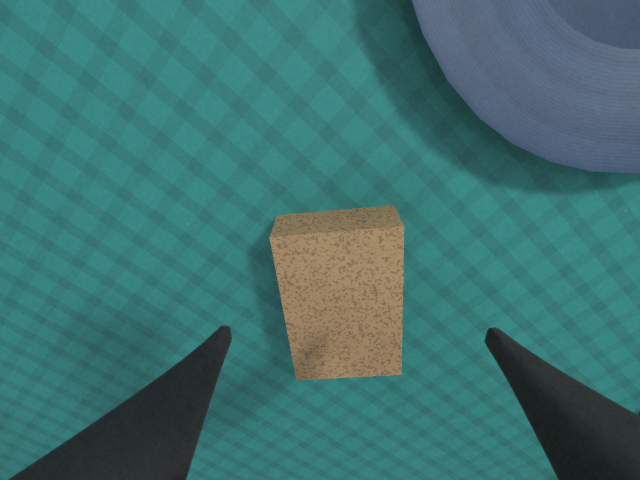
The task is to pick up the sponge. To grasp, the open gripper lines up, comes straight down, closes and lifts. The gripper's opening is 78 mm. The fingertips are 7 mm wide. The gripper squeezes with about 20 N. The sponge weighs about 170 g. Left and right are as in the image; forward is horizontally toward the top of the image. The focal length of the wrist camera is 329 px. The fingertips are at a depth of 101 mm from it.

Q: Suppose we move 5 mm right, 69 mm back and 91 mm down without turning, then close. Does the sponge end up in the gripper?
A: Yes
